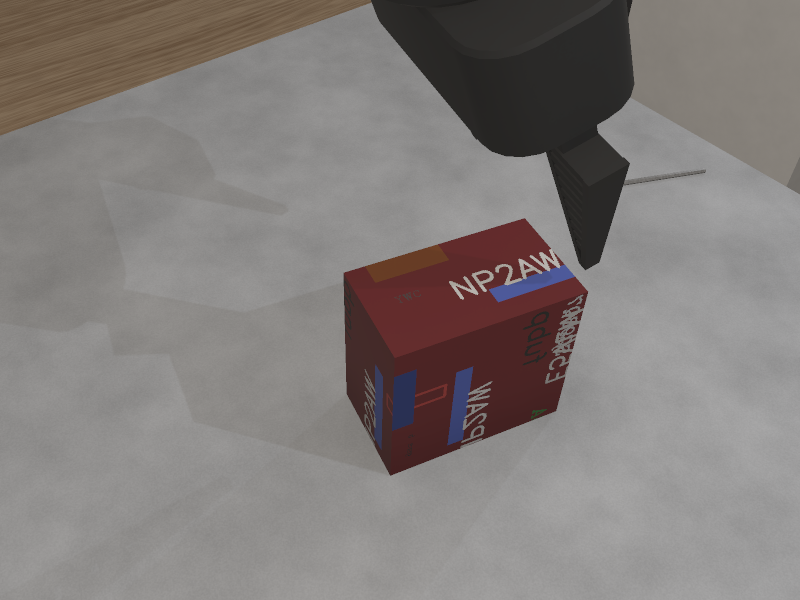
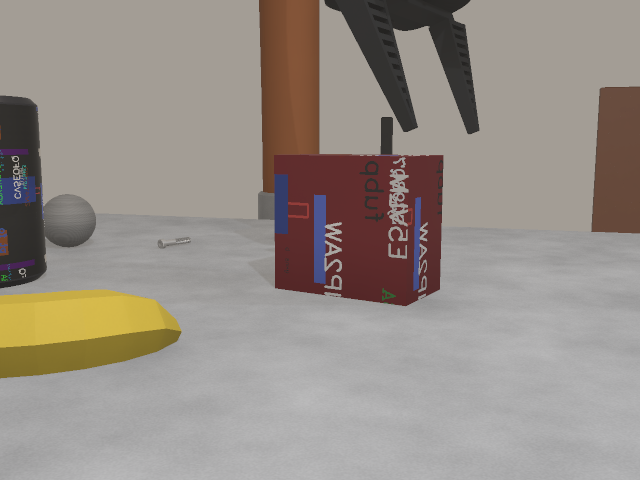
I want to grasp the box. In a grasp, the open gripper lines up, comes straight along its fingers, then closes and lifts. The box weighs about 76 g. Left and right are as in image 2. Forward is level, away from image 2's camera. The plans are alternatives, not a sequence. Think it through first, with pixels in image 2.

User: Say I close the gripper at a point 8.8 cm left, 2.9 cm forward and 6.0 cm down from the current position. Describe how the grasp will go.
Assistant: Open fingertips: (246, 237) and (327, 223)
Their height above the table: 3.1 cm
Way in: clear.
Between the pads: nothing. They close 0.4 cm to the side of it.
Answer: The fingers miss it, and close on air.

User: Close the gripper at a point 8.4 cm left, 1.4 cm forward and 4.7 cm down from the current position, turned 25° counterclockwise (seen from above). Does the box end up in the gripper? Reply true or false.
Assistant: Open fingertips: (283, 220) and (307, 205)
Their height above the table: 4.3 cm
Way in: clear.
The fingers overlap it by 3.5 cm from their tips.
They meet a corner or a slope.
That's too steep for friction to hold.
Answer: false

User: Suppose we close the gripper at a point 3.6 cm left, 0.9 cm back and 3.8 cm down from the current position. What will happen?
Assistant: Open fingertips: (341, 205) and (414, 195)
Their height above the table: 5.3 cm
Way in: clear.
The fingers overlap it by 2.7 cm from their tips.
Width at the pads: 4.7 cm
Once gripped, the pads press on it head-on.
Weight: about 76 g
Center of mass: (357, 222)
The pads can hold that.
Answer: It's held firmly, and lifts cleanly.

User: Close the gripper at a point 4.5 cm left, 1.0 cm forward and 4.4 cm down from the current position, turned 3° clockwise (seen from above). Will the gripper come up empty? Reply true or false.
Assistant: Open fingertips: (319, 213) and (398, 202)
Their height above the table: 4.6 cm
Way in: clear.
The fingers overlap it by 3.4 cm from their tips.
Width at the pads: 4.7 cm
Once gripped, the pads press on it head-on.
Weight: about 76 g
Center of mass: (357, 222)
The pads can hold that.
Answer: false

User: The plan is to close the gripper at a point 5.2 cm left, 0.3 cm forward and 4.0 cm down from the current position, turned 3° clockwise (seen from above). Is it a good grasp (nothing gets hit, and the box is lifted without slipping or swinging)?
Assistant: Open fingertips: (307, 207) and (389, 197)
Their height above the table: 5.0 cm
Way in: clear.
The fingers overlap it by 3.0 cm from their tips.
Width at the pads: 4.8 cm
Once gripped, the pads press on it about 5° from head-on.
Weight: about 76 g
Center of mass: (357, 222)
The pads can hold that.
Answer: Yes
